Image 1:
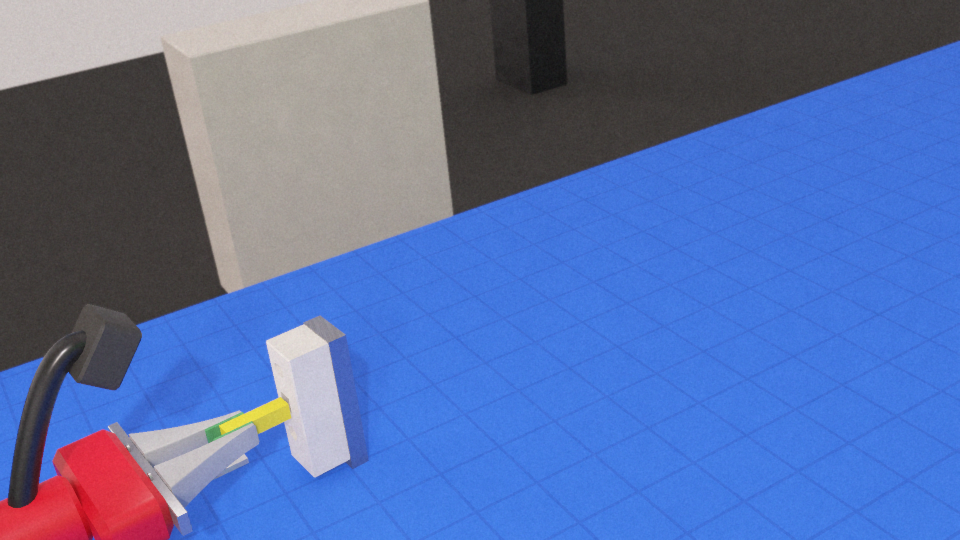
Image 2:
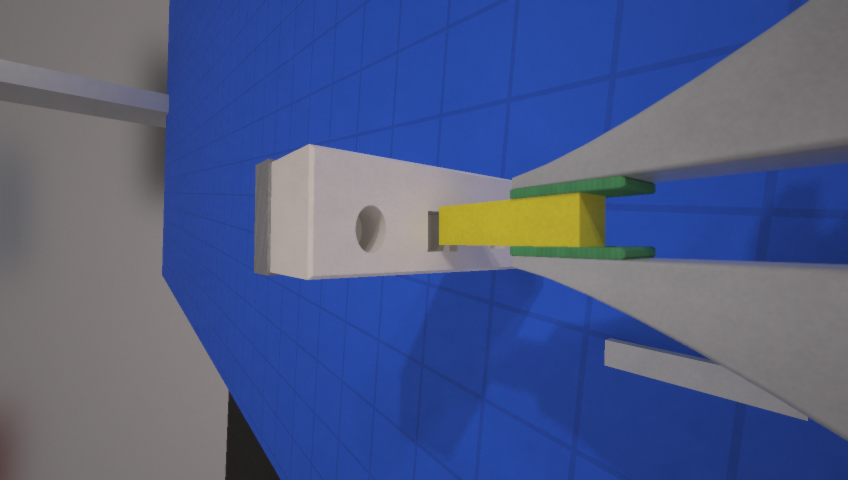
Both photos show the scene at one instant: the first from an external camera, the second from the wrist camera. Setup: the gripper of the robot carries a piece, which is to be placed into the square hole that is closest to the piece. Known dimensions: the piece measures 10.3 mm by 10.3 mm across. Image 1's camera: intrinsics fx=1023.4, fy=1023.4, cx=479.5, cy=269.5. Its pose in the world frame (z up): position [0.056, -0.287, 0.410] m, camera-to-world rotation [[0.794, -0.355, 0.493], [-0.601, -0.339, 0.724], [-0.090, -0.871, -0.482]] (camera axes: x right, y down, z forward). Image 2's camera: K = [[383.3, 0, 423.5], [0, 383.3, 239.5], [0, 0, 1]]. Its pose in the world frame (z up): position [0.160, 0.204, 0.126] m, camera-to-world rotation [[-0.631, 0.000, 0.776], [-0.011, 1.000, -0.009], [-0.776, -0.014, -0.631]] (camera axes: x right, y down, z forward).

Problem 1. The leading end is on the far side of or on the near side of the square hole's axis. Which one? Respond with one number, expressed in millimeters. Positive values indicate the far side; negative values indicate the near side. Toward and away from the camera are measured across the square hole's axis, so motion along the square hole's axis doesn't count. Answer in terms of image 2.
3

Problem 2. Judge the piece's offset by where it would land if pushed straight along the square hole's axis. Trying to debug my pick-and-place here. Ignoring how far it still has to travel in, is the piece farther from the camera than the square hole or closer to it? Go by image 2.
Farther

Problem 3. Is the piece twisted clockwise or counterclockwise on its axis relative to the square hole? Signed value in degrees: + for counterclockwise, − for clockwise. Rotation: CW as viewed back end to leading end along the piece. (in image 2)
1
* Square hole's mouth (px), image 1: (286, 402)
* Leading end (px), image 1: (286, 407)
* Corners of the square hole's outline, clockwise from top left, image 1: (280, 390), (288, 398), (291, 413), (283, 405)
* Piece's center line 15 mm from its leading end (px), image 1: (263, 418)
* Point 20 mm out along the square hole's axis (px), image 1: (255, 416)
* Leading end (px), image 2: (452, 226)
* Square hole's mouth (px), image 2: (443, 231)
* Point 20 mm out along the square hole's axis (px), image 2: (499, 230)
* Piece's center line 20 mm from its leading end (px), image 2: (510, 223)
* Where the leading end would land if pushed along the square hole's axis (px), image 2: (449, 226)
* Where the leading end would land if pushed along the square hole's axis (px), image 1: (288, 406)
